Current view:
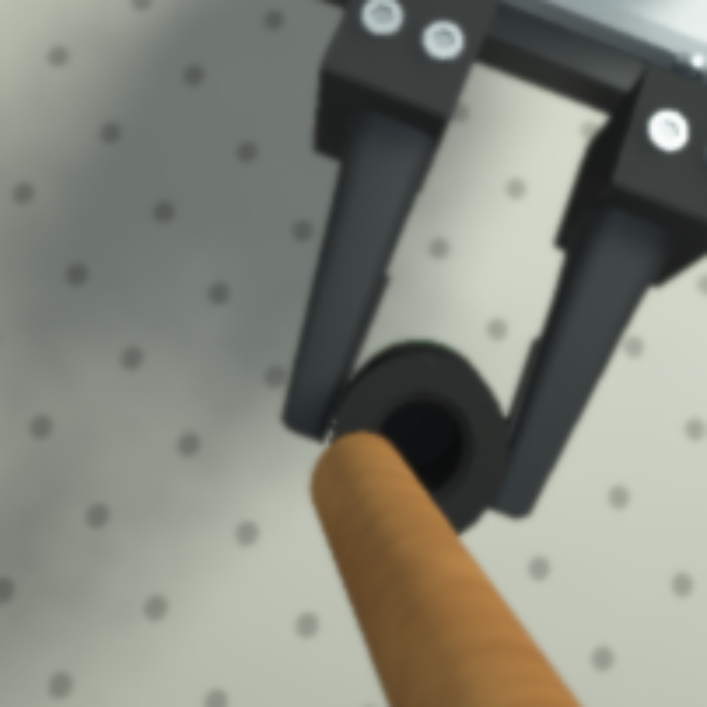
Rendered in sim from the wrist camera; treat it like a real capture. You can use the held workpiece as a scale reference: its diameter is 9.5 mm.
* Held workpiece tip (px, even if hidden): [355, 479]
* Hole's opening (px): [419, 449]
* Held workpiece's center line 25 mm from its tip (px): [396, 555]
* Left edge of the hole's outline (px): [374, 449]
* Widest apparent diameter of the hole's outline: 97 px
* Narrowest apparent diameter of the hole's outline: 88 px
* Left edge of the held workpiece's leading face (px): [318, 482]

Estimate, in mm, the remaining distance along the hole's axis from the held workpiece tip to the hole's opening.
Unclear from nearly end-on: about 0 to 10 mm. A side view would settle it.
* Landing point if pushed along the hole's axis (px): [357, 467]
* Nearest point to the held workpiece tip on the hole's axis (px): [421, 460]

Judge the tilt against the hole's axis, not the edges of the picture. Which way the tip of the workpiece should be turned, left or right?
It should be turned to the right.

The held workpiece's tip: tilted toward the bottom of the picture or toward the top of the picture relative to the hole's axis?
Up

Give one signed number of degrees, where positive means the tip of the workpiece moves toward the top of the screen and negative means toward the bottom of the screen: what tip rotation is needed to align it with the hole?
-4

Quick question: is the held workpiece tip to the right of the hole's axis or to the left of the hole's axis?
Left

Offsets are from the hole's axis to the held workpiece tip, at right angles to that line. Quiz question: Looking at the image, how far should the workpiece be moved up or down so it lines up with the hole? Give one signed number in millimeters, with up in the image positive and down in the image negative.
+1.7 mm
